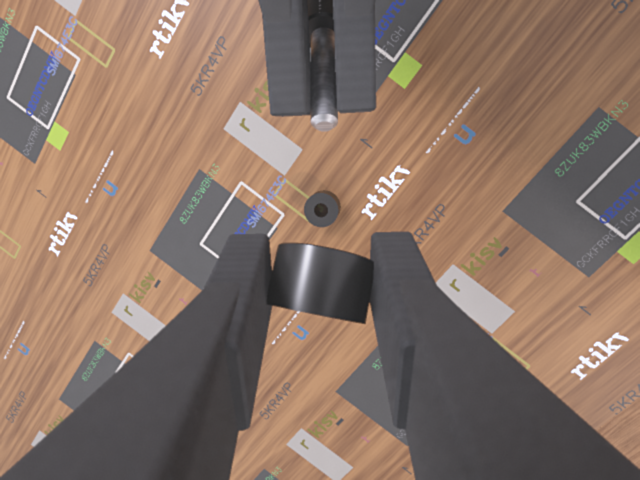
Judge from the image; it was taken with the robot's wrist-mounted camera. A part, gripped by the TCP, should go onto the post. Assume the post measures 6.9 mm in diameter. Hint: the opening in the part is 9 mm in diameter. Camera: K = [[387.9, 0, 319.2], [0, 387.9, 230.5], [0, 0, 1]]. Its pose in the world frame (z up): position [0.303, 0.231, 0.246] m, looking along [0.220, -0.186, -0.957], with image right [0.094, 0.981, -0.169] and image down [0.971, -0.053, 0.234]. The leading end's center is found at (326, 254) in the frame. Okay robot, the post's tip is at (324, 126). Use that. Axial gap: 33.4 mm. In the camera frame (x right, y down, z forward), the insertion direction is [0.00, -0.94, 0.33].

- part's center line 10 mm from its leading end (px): (317, 300)
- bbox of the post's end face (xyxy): [315, 121, 333, 131]
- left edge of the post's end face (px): (315, 126)
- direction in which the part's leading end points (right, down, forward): [0.19, -0.96, 0.19]
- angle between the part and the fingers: 54 deg
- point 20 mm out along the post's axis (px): (325, 200)
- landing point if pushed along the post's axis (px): (325, 124)

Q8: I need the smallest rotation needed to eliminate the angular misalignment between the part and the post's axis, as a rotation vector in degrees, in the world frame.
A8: [-7, -5, 11]

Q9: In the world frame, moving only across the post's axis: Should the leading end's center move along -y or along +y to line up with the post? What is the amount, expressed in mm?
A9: -y, 0.4 mm

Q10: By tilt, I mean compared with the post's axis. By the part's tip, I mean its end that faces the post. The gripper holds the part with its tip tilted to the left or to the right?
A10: The tip is tilted to the right.

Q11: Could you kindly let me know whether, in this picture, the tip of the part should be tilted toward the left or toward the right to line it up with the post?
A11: The tip should be tilted toward the left.

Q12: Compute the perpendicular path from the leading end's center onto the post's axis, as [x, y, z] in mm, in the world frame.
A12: [0.5, -0.4, -0.7]

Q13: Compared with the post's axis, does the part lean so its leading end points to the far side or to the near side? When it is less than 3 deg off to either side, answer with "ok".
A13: near side

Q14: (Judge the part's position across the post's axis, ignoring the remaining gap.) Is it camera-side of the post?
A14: Yes.

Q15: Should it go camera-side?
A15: No.
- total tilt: 14 deg
